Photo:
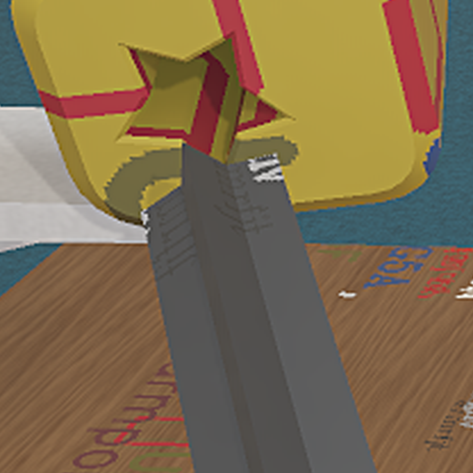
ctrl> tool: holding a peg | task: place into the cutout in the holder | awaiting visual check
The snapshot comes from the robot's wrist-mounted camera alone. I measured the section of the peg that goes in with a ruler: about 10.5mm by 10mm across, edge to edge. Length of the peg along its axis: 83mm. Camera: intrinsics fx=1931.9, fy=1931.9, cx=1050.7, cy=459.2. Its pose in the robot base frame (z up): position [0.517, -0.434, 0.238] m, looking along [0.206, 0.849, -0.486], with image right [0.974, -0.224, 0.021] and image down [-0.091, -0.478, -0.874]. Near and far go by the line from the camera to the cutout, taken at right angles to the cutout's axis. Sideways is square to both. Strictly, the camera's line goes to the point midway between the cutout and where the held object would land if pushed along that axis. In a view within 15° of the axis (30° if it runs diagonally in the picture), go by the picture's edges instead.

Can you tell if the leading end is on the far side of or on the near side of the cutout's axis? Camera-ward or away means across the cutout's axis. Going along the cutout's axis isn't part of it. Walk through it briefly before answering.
Leading end at (220, 200), cutout at (198, 106)
Gap along the axis ≈ 10.3 mm
Pushed straight in, it lands at (235, 135)
Its miss has a component of 18.9 px to the far side
Scale that way ≈ 11.16 px/mm
Offset = 18.9 / 11.16 = 1.7 mm
Final answer: Far side

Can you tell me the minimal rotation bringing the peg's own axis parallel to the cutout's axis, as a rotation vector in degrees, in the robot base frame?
[-1, 2, -13]

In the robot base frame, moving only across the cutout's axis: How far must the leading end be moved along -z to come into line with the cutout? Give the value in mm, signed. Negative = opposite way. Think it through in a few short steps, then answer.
Move right ≈ -3.1 mm, along [0.93, 0.06, -0.37]
Move to the far side ≈ -1.7 mm, along [-0.38, 0.14, -0.92]
z: -3.1 × -0.37 + -1.7 × -0.92 = 2.7 mm
Final answer: -2.7

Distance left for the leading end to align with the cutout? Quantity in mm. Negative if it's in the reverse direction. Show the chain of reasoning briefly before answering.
Leading end at (220, 200), cutout at (198, 106)
Gap along the axis ≈ 10.3 mm
Pushed straight in, it lands at (235, 135)
Its miss has a component of 42.8 px right
Scale that way ≈ 13.99 px/mm
Offset = 42.8 / 13.99 = 3.1 mm
Final answer: 3.1

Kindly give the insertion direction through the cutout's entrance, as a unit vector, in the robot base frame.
[0.00, 0.99, 0.15]

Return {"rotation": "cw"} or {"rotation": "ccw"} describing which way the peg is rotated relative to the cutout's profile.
{"rotation": "cw"}

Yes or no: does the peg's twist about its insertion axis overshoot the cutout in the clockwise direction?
Yes

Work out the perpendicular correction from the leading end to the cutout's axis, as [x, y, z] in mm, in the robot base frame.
[-2.2, -0.4, 2.7]

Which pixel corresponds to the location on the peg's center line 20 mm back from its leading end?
(258, 343)

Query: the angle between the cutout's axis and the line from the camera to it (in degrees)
28

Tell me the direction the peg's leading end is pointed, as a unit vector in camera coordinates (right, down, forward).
[-0.43, -0.58, 0.69]

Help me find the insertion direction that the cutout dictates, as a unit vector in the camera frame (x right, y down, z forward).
[-0.22, -0.60, 0.77]
